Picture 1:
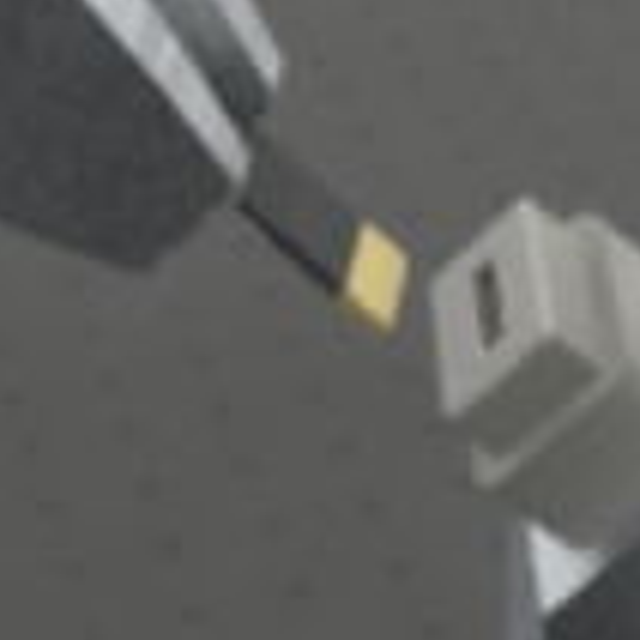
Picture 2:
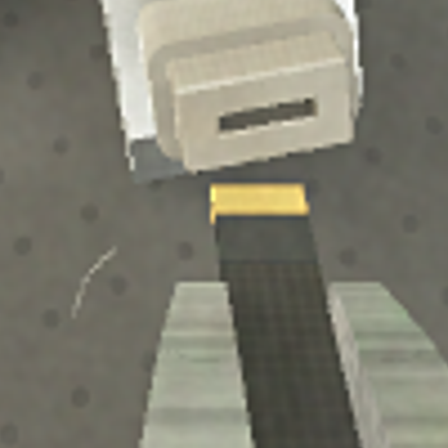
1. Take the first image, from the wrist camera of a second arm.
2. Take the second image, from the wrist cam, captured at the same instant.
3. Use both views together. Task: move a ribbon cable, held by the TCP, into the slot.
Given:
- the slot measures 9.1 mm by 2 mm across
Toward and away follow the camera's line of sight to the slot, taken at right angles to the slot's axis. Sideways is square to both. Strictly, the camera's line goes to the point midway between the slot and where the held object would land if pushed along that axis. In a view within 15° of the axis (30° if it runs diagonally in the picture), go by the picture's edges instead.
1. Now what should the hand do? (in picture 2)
Tilt the ribbon cable's rear end 6° right and 3° away from the camera, pivoting on its tip. Roll it 8° counterclockwise, as seen from its rear end. Shift the ribbon cable 3.4 mm right and 4.1 mm towards the camera. Then push it straight in.
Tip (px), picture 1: (392, 297)
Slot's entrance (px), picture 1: (484, 304)
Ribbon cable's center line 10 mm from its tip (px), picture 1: (285, 201)
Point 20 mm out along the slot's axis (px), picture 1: (259, 129)
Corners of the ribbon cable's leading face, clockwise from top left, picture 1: (394, 268), (406, 259), (390, 328), (377, 337)
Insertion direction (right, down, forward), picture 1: [0.76, 0.50, 0.41]
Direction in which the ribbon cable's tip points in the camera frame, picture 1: [0.73, 0.59, 0.33]
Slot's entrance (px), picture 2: (267, 117)
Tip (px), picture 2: (256, 190)
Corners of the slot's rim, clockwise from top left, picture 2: (219, 118), (313, 99), (315, 117), (221, 135)
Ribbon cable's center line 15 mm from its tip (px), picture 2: (276, 313)
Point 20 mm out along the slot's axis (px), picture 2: (329, 272)
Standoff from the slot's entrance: 3.8 mm
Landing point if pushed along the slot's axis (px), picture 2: (247, 164)
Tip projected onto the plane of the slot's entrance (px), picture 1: (432, 328)
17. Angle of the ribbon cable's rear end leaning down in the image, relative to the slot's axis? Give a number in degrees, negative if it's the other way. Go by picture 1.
-4
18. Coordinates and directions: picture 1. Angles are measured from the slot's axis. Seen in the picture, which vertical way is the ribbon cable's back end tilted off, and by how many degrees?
Up, 4°
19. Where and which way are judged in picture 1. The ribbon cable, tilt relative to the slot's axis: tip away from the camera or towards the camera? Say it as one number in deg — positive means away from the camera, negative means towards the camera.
-6
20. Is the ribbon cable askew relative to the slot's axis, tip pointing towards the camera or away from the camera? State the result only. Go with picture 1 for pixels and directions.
Towards
